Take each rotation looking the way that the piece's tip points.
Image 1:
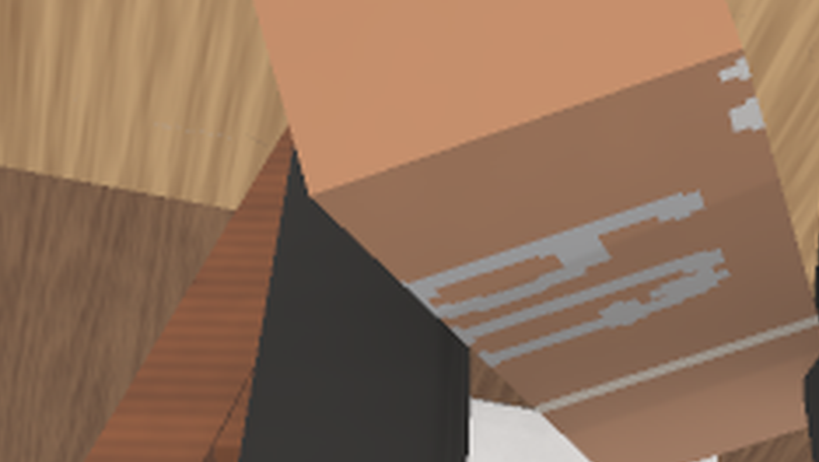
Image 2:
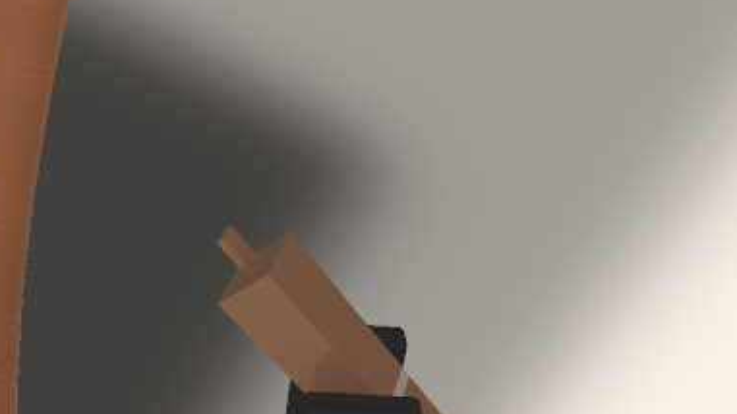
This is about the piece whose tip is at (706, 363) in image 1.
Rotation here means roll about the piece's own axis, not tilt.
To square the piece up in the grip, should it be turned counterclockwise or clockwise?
Clockwise
